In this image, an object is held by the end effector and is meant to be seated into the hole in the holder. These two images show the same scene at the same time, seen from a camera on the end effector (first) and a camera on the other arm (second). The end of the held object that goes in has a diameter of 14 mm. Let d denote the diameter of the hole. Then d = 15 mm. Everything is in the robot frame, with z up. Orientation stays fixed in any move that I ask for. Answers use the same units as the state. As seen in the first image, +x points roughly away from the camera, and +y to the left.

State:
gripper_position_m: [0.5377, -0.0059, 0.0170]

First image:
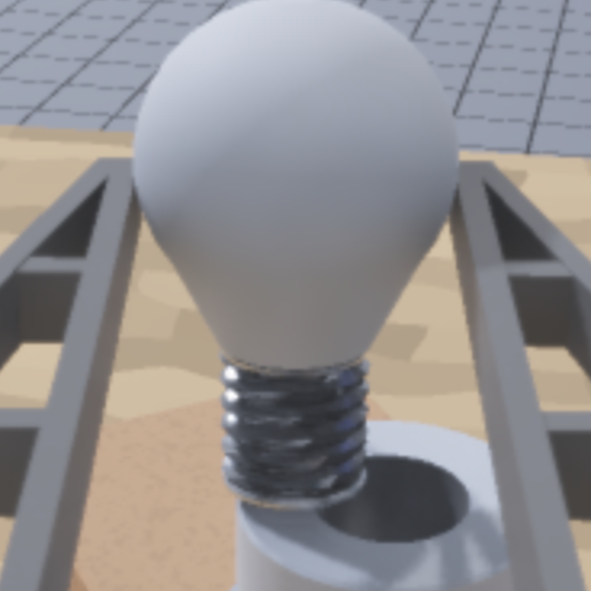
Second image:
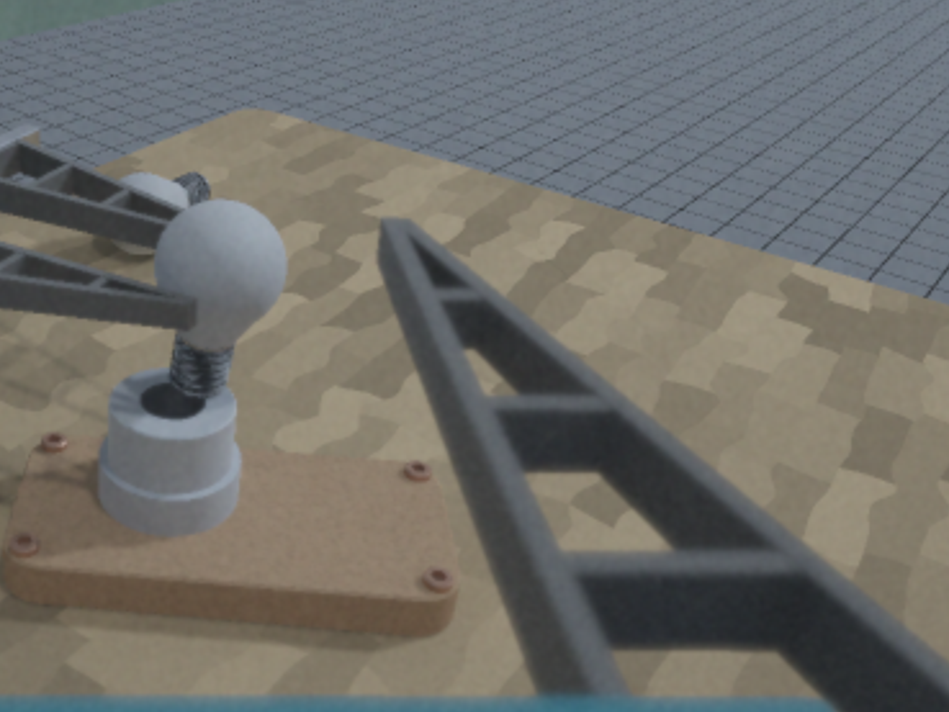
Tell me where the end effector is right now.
[0.5377, -0.0059, 0.0170]

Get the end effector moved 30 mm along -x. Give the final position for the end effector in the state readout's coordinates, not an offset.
[0.5077, -0.0059, 0.0170]

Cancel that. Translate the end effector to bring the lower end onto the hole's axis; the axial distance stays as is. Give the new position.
[0.5380, -0.0150, 0.0170]
